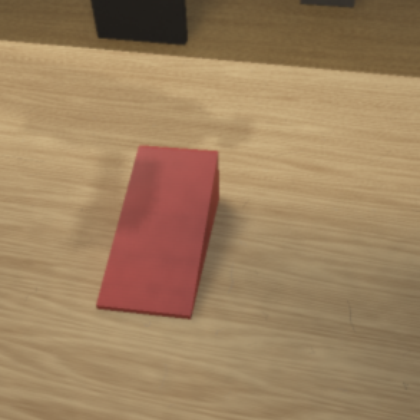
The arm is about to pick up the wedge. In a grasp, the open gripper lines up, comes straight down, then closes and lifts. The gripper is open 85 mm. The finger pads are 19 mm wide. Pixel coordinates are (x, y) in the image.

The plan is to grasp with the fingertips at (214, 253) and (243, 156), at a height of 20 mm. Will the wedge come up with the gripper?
No.
